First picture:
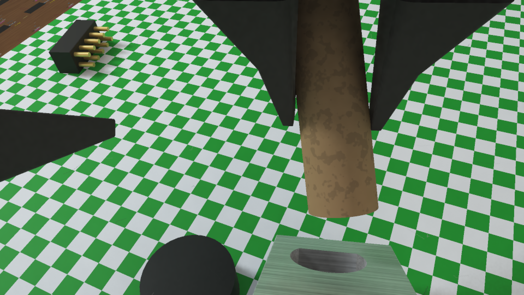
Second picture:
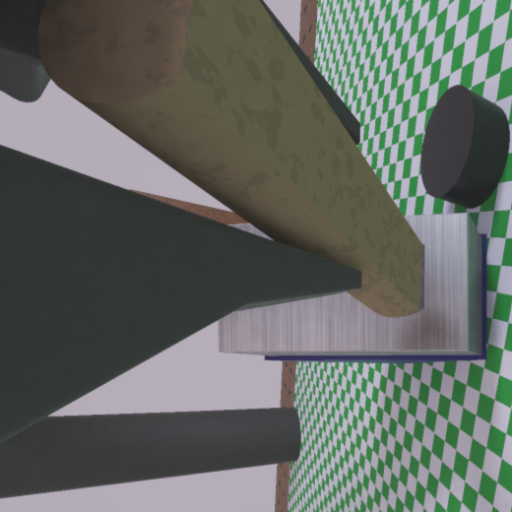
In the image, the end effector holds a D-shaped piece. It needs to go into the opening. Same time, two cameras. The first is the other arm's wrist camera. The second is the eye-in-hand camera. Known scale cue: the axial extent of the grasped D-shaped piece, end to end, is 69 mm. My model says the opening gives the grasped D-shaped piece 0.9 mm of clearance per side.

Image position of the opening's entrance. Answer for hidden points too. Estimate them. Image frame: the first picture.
[327, 258]
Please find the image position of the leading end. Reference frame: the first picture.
[342, 209]
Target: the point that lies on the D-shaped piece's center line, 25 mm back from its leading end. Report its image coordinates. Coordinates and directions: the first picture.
[335, 136]
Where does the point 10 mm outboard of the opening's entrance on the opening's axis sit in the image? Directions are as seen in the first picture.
[329, 228]
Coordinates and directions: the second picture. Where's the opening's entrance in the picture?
[401, 277]
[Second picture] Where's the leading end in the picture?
[397, 277]
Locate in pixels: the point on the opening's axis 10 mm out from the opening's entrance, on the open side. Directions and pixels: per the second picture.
[388, 268]
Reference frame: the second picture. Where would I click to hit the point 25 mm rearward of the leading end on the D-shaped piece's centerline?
[352, 229]
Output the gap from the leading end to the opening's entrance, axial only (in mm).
15.8
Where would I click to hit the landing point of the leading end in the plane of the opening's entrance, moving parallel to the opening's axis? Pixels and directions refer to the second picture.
[417, 289]
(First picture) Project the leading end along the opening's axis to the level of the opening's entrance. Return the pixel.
[339, 254]
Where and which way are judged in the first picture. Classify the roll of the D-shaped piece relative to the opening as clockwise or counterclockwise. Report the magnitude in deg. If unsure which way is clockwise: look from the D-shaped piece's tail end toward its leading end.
1° counterclockwise
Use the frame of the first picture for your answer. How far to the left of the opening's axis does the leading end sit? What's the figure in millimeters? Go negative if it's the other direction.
-3.9
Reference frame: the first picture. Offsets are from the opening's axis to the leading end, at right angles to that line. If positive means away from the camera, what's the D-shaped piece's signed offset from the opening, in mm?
+5.4 mm
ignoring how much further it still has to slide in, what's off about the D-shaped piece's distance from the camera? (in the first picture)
it's too far
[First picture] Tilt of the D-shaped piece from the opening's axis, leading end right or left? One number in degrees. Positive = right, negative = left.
9
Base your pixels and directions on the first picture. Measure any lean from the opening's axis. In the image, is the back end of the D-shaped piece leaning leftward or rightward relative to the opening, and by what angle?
Leftward, 9°
